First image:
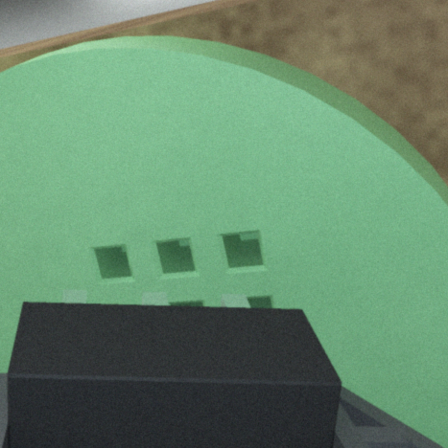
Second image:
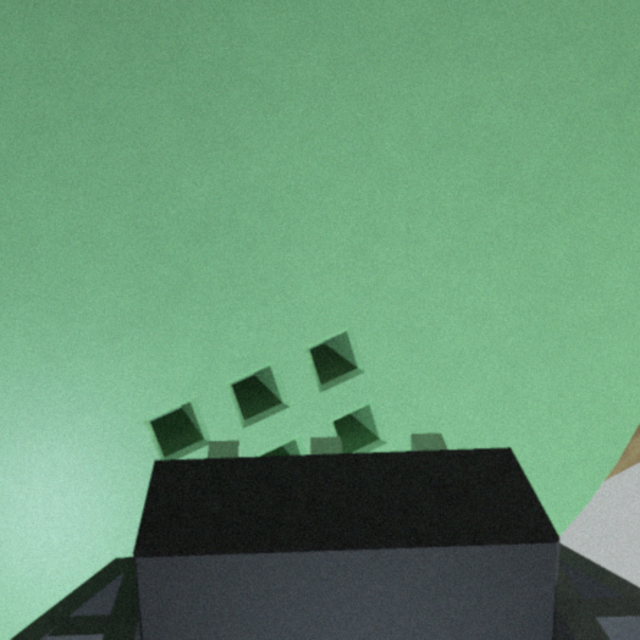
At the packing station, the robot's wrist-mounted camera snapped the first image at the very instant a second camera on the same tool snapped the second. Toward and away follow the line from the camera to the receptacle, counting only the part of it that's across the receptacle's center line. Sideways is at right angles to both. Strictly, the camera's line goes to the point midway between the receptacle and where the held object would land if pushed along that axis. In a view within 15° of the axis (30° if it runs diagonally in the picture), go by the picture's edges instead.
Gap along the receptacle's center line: 18.8 mm

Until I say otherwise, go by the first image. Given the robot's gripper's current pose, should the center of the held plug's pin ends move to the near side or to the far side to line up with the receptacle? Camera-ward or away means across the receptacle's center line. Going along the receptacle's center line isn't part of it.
Far side

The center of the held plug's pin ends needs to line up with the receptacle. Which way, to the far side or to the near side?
Far side

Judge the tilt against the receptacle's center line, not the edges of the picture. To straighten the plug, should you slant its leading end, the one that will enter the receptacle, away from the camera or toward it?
toward

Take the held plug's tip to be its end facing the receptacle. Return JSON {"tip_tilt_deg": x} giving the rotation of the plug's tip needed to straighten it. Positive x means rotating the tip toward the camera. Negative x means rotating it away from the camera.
{"tip_tilt_deg": 9.3}
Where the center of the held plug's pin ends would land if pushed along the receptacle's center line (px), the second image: [274, 437]

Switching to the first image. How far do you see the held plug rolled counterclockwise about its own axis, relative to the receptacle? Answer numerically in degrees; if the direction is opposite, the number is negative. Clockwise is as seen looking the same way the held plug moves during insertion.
-15.8

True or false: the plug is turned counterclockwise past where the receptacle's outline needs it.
False
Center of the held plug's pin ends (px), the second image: [326, 495]
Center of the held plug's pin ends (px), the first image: [151, 337]
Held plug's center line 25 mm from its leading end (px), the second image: [342, 625]
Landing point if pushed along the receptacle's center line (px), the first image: [180, 284]
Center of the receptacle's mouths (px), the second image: [271, 431]
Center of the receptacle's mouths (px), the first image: [181, 289]
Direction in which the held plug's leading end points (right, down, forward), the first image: [0.00, -0.29, 0.96]
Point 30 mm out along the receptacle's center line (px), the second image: [363, 532]
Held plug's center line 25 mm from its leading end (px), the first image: [164, 440]

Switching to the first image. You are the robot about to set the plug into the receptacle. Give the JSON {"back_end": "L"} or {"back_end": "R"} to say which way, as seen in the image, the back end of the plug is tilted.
{"back_end": "R"}

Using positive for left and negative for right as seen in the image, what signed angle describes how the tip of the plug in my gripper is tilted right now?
17.0°

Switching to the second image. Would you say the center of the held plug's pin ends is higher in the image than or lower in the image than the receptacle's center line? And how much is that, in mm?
Lower, 0.9 mm
